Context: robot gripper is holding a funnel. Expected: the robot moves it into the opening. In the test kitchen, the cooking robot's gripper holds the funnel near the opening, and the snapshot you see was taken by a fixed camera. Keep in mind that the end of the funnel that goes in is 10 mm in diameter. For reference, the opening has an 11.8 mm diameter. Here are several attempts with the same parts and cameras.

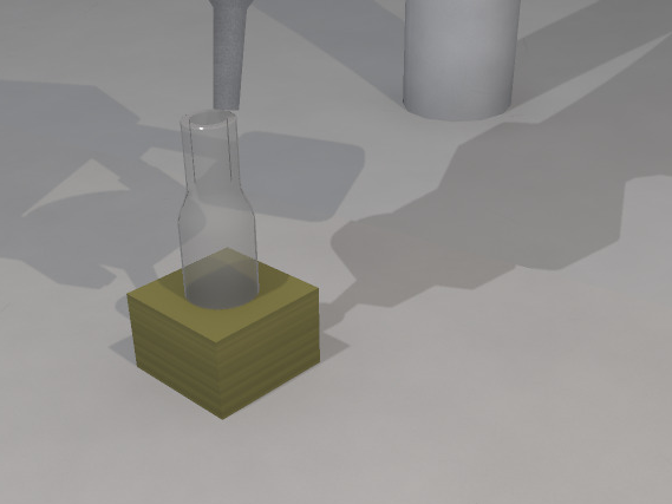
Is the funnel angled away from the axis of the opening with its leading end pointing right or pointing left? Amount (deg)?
left, 7°

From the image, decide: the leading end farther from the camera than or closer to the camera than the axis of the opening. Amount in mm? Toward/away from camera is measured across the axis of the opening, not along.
farther, 2 mm

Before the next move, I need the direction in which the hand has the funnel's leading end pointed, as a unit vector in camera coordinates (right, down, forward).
[-0.05, 0.97, 0.25]

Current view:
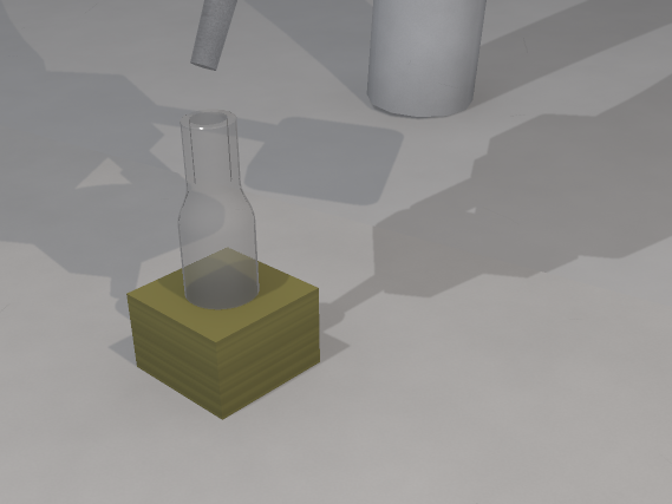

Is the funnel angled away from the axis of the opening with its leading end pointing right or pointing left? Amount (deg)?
left, 20°

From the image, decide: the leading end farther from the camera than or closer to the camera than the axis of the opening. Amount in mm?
closer, 2 mm

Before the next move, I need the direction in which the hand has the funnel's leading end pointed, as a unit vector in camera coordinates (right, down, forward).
[-0.27, 0.95, 0.17]

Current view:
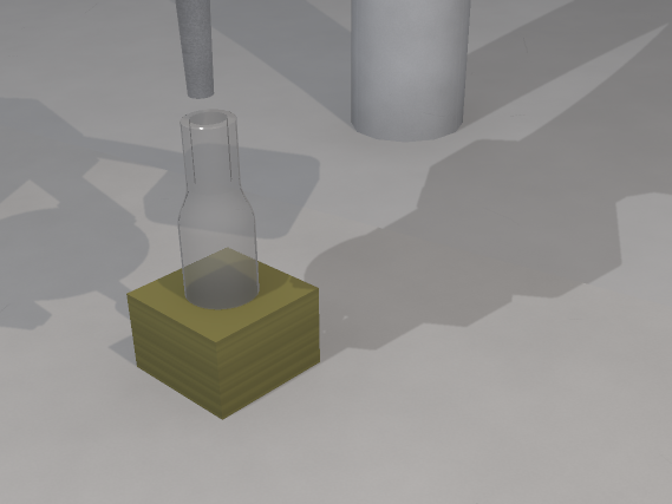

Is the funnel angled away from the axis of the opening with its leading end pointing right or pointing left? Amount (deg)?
0°

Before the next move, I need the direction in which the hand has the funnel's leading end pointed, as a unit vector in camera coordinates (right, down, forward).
[0.06, 0.82, 0.57]

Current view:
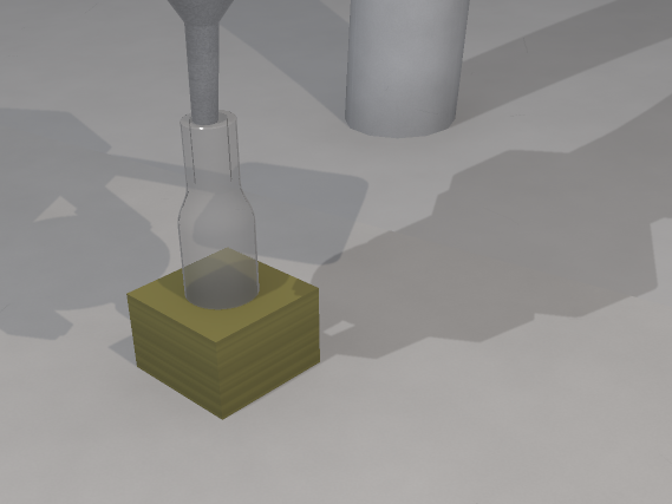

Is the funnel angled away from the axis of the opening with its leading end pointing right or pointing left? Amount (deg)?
left, 3°

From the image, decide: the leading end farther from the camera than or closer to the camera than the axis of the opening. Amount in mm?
closer, 3 mm

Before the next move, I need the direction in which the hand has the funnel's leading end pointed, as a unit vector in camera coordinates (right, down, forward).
[0.00, 0.82, 0.57]
